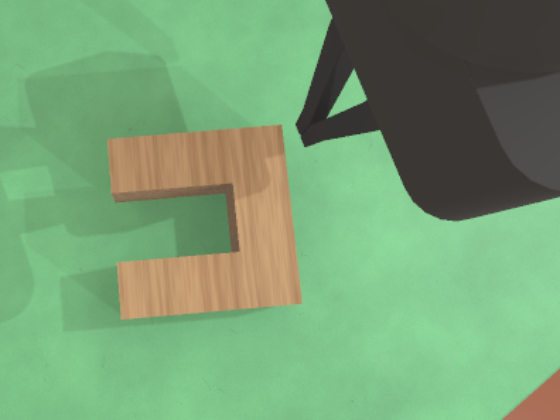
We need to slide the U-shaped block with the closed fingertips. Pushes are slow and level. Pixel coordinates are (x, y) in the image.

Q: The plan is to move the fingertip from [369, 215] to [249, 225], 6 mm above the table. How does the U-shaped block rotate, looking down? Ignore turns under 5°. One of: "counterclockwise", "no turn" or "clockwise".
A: no turn
